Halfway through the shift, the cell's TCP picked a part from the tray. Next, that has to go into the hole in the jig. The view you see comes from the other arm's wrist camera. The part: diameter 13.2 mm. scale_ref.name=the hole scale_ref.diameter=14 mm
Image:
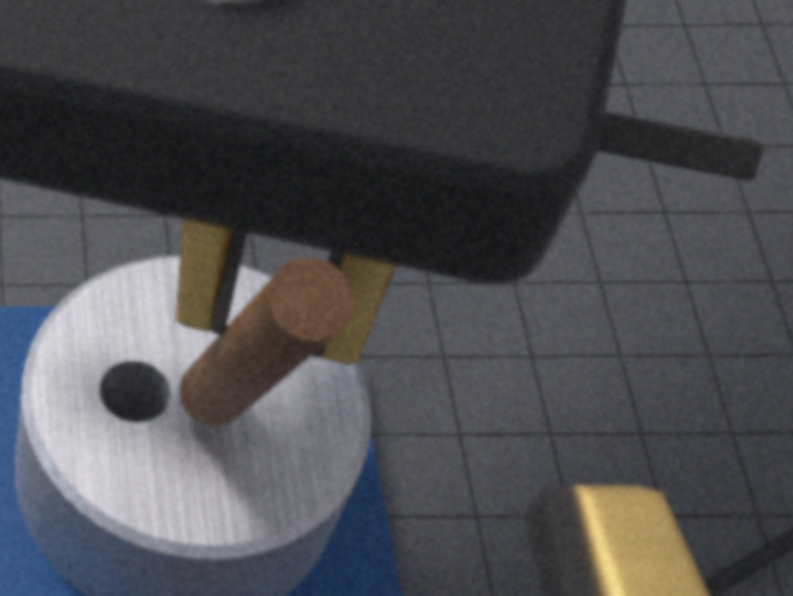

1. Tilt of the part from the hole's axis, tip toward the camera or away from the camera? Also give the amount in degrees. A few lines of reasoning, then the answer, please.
Tip at (213, 392)
50 mm back along its center line: (282, 325)
If it were straight, that would be at (256, 242)
The difference has a component of 66.7 px toward the camera
At about 5.01 px/mm, that's 66.7 / 5.01 = 13.3 mm
Its top leans asin(13.3 / 50) = 15° that way, so its tip points away from the camera
Answer: 15 deg away
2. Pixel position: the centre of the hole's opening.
(134, 391)
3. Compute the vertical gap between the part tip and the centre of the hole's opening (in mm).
6.3
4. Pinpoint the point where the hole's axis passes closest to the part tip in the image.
(138, 374)
